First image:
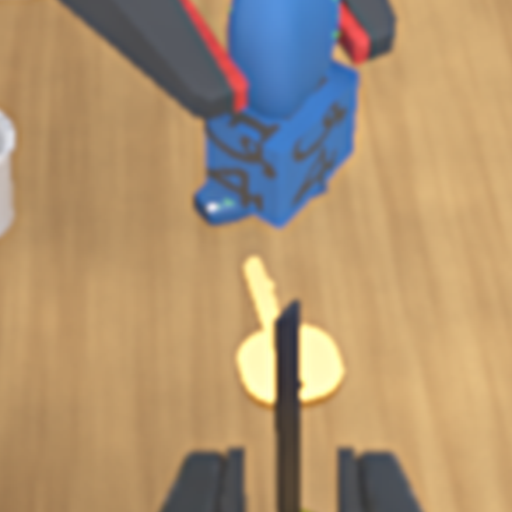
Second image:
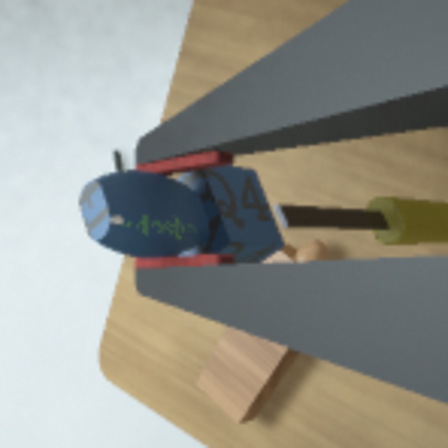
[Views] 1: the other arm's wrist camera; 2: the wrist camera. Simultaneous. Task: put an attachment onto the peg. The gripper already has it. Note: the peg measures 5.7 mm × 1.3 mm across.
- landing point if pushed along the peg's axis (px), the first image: [282, 282]
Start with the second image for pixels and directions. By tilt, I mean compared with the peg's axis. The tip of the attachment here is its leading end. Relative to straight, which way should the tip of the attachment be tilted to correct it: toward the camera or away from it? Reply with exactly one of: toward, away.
away
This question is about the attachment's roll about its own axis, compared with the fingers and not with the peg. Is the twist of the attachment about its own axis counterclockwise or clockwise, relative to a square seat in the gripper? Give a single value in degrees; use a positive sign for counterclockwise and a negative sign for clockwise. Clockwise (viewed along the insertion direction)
26
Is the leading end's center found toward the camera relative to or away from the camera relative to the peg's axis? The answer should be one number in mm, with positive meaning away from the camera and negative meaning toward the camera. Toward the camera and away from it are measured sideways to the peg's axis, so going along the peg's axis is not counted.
-5
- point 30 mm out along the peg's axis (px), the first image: [284, 139]
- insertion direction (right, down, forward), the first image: [0.01, 0.70, 0.72]
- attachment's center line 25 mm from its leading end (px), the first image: [283, 27]
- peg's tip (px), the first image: [286, 311]
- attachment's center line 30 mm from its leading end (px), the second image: [123, 212]
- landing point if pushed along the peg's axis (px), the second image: [303, 224]
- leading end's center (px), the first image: [280, 169]
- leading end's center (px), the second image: [248, 222]
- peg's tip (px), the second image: [280, 215]
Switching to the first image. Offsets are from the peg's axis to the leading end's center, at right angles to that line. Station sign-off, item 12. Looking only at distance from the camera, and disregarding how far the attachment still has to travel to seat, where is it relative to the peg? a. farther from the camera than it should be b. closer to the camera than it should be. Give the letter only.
a
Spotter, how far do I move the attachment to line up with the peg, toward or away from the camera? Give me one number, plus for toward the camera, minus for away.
+6 mm
